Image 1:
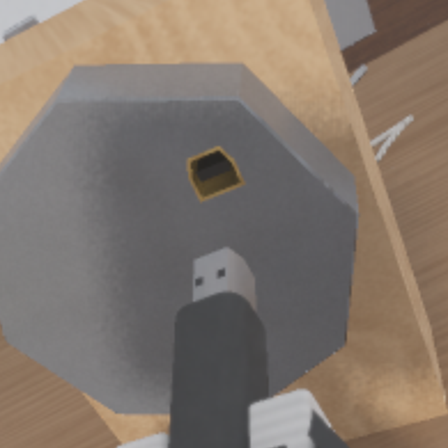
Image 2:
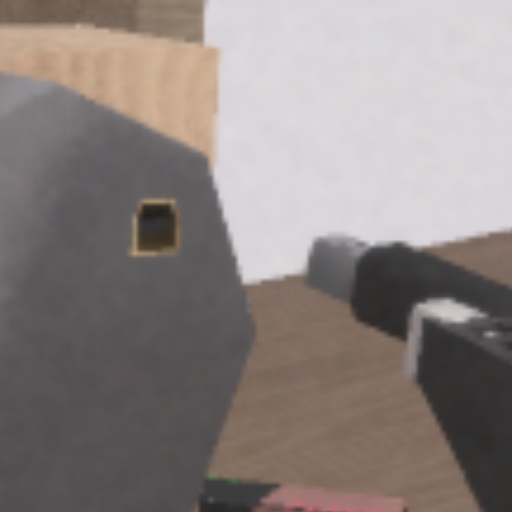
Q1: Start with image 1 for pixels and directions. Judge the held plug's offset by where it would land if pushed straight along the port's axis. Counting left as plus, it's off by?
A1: -3.5 mm

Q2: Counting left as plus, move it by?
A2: 3.5 mm

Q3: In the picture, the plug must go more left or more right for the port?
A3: More left

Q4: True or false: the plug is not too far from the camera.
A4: True

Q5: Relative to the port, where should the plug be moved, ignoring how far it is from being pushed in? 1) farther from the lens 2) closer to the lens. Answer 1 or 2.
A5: 1

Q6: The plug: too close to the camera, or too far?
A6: Too close

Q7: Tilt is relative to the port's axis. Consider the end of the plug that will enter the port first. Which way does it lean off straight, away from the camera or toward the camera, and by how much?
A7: Toward the camera, 6°

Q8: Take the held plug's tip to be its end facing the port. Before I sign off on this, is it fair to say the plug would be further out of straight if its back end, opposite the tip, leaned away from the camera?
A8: Yes

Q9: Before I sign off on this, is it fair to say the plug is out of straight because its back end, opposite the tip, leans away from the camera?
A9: Yes

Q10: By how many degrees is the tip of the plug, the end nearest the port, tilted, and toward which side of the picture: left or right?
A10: 4° to the left

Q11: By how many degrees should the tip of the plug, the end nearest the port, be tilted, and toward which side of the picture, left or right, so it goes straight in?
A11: 4° to the right
